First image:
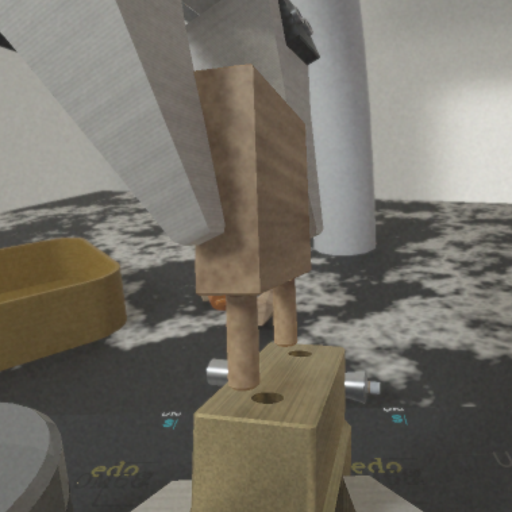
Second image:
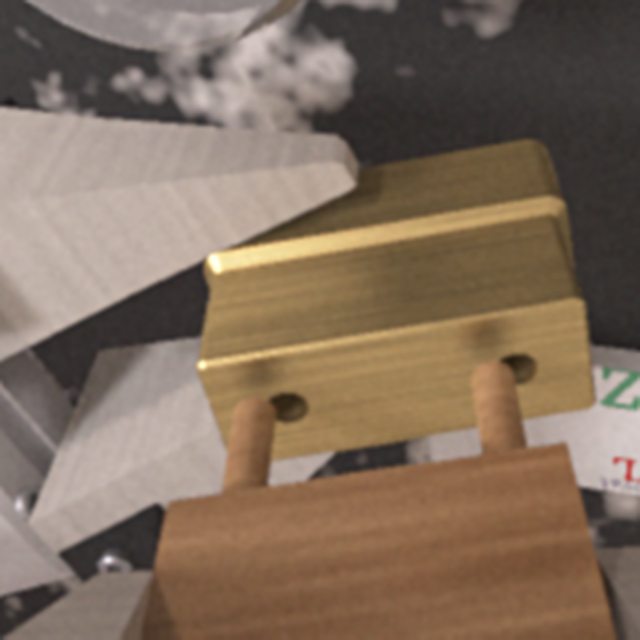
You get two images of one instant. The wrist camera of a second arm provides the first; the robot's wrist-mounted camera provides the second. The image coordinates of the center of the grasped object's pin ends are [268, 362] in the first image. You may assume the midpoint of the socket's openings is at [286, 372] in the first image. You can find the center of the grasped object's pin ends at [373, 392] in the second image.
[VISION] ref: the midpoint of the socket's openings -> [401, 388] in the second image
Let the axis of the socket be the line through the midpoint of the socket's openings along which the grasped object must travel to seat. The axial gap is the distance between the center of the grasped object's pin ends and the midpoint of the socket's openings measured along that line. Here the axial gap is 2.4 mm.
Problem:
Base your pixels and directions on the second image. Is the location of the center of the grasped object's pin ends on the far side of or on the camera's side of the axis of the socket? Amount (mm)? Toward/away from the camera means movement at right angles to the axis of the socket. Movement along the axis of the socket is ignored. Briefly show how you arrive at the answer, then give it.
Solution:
The second image: leading end at [373, 392], socket at [401, 388]
The first image: leading end at [268, 362], socket at [286, 372]
Let g be the gap along the axis, d the offset away from the second image's camera, and s the offset to the right in the second image
s ≈ -3.4 mm
In the second image it looks 0.2 mm out along the axis: 0.74 g + 0.67 d + 0.01 s = 0.2
In the first image it looks 1.7 mm out along the axis: 0.96 g - 0.1 d + 0.26 s = 1.7
Solving: g = 2.4 mm, d = -2.4 mm
Final answer: 2.4 mm to the camera's side
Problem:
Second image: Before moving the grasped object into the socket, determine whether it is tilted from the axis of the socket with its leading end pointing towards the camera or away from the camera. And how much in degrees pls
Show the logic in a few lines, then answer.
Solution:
If it were straight, the grasped object would be seen about 48° from end-on
It's seen about 45° from end-on
Its back end leans 48 - 45 = 3° towards the camera, so its leading end points away from the camera
Final answer: 3 degrees away
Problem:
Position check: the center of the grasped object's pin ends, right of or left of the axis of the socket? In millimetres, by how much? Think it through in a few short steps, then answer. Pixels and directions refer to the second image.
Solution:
Leading end at [373, 392], socket at [401, 388]
Gap along the axis ≈ 2.4 mm
Pushed straight in, it lands at [372, 376]
Its miss has a component of 27.8 px left
Scale that way ≈ 8.14 px/mm
Offset = 27.8 / 8.14 = 3.4 mm
Final answer: 3.4 mm left
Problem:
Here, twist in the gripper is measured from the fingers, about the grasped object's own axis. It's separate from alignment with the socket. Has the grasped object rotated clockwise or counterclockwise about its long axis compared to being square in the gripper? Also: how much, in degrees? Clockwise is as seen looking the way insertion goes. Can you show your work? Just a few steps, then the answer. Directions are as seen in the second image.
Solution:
Across its leading end, its midline runs from [235, 413] to [512, 371]
Square in the fingers, that would run from [232, 396] to [513, 388]
So it's rolled about 9° counterclockwise
Final answer: 9 degrees counterclockwise
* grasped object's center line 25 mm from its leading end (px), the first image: [264, 230]
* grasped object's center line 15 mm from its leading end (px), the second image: [375, 501]
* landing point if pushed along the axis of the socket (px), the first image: [268, 375]
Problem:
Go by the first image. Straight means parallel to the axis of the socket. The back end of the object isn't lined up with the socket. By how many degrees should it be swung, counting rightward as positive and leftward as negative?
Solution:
+3°
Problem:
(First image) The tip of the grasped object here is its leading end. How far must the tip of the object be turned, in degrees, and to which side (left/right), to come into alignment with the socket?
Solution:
3 degrees, left
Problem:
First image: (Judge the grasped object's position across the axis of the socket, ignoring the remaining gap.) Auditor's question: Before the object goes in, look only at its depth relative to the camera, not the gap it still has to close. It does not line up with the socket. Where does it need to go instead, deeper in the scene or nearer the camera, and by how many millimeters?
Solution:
Deeper in the scene, 2.3 mm
